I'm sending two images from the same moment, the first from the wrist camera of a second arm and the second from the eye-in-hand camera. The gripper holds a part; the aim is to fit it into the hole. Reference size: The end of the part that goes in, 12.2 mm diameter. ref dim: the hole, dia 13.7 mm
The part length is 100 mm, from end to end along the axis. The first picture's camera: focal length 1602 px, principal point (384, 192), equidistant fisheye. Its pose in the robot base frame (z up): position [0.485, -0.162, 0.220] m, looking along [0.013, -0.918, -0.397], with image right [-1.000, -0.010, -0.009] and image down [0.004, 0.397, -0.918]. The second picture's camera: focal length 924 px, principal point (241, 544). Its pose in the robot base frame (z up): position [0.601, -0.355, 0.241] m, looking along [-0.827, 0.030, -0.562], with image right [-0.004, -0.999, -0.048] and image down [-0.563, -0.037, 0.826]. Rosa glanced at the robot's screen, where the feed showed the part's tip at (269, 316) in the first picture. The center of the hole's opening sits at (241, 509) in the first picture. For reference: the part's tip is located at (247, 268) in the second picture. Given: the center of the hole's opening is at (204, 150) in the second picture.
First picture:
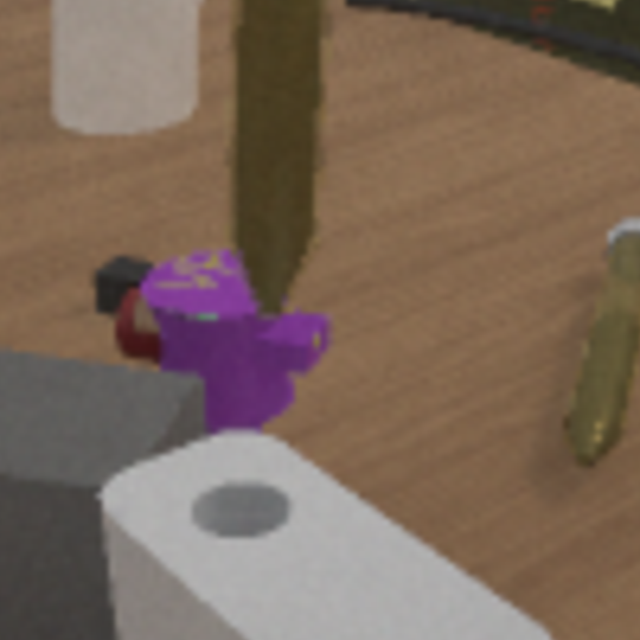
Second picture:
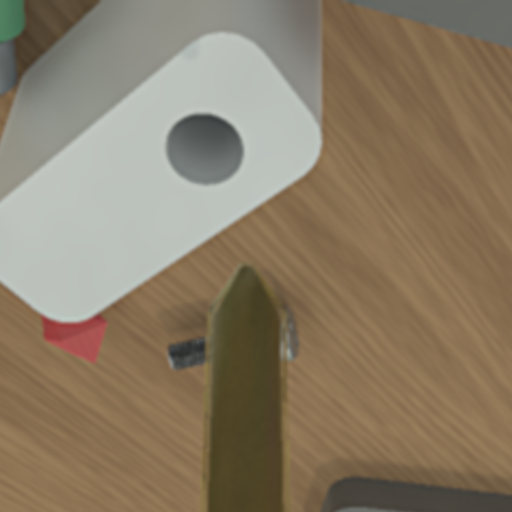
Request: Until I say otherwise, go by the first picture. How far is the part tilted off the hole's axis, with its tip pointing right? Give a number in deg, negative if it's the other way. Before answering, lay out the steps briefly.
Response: Tip at (269, 316)
30 mm back along its center line: (277, 101)
If it were straight, that would be at (260, 103)
The difference has a component of 17.0 px right
At about 7.96 px/mm, that's 17.0 / 7.96 = 2.1 mm
Its back end leans asin(2.1 / 30) = 4° that way, so its tip points left
So: -4

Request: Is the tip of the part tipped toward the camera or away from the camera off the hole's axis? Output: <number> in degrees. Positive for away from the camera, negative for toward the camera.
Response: -2

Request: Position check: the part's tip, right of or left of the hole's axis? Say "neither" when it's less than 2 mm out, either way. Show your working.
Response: Tip at (269, 316), hole at (241, 509)
Gap along the axis ≈ 25.3 mm
Pushed straight in, it lands at (277, 475)
Its miss has a component of 37.7 px right
Scale that way ≈ 7.24 px/mm
Offset = 37.7 / 7.24 = 5.2 mm
So: right

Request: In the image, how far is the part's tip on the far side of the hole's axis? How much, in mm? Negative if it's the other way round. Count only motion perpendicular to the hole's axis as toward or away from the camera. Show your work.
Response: The first picture: tip at (269, 316), hole at (241, 509)
The second picture: tip at (247, 268), hole at (204, 150)
Let g be the gap along the axis, d the offset away from the first picture's camera, and s the offset to the right in the first picture
s ≈ 5.2 mm
In the first picture it looks 25.4 mm out along the axis: 0.82 g + 0.57 d - 0.01 s = 25.4
In the second picture it looks 9.1 mm across the axis (right is positive): 0.97 d + 0.25 s = 9.1
Solving: g = 25.4 mm, d = 8.0 mm
So: 8.0
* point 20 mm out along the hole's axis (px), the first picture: (233, 383)
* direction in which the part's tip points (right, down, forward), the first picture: [-0.06, 0.93, 0.36]
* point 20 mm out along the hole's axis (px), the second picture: (195, 223)
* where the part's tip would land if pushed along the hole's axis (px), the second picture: (253, 173)
